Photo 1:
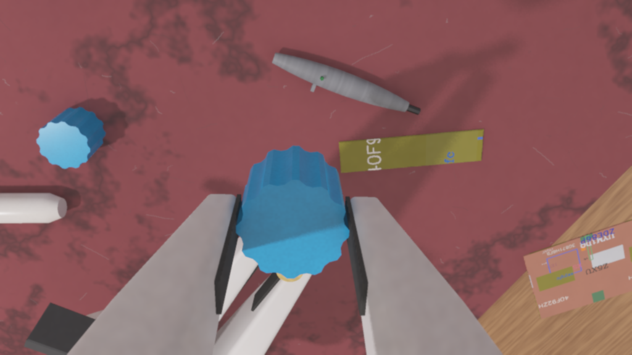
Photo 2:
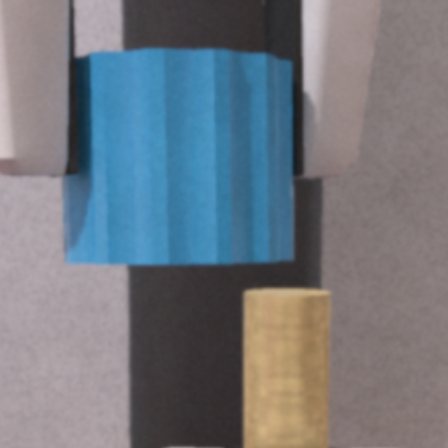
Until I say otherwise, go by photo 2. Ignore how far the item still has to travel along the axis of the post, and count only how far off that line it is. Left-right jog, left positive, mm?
-11 mm

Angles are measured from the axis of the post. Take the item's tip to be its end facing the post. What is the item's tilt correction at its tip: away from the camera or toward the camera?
The tip needs 2° away from the camera.

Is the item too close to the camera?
No.

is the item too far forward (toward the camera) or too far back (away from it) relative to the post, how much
too far back, 24 mm

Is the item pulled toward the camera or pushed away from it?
pushed
